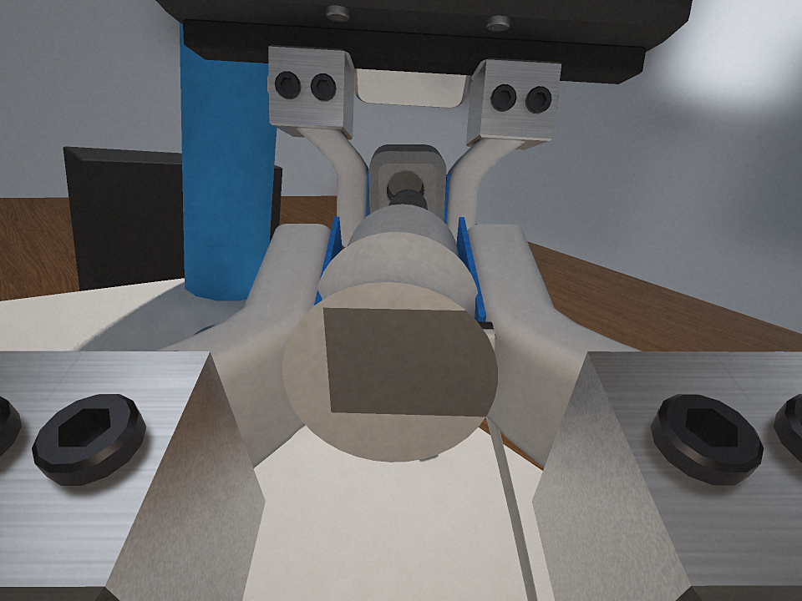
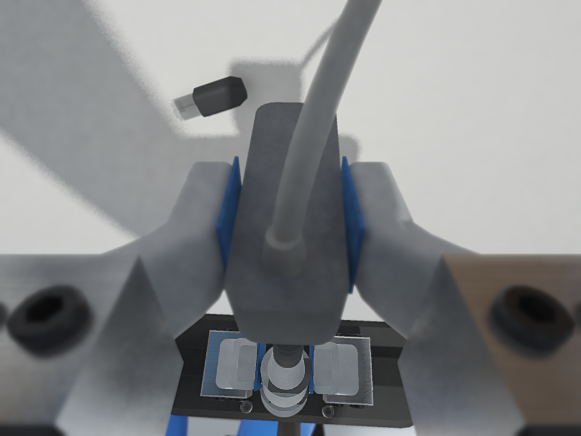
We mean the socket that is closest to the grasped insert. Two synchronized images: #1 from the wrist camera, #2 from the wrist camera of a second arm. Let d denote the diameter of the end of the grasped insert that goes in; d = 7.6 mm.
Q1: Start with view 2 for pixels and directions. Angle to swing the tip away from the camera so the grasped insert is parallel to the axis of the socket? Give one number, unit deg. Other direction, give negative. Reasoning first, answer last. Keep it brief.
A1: Tip at (289, 335)
50 mm back along its center line: (284, 384)
If it were straight, that would be at (291, 385)
The difference has a component of 0.7 px farther from the camera
At about 3.16 px/mm, that's 0.7 / 3.16 = 0.2 mm
Its tail end leans asin(0.2 / 50) = 0° that way
Answer: 0
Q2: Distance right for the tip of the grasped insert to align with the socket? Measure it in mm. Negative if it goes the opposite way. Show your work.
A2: Tip at (289, 335), socket at (286, 302)
Gap along the axis ≈ 17.1 mm
Pushed straight in, it lands at (288, 303)
Its miss has a component of 1.5 px right
Scale that way ≈ 5.3 px/mm
Offset = 1.5 / 5.3 = 0.3 mm
Answer: -0.3
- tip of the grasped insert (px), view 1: (408, 208)
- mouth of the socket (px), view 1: (405, 190)
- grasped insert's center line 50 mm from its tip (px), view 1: (394, 333)
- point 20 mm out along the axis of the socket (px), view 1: (406, 212)
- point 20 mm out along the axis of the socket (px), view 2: (288, 338)
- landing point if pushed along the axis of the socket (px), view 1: (406, 190)
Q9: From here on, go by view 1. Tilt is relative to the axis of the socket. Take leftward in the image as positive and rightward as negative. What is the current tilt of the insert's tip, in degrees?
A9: -2°
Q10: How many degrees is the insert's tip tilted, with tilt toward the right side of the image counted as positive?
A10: 2°
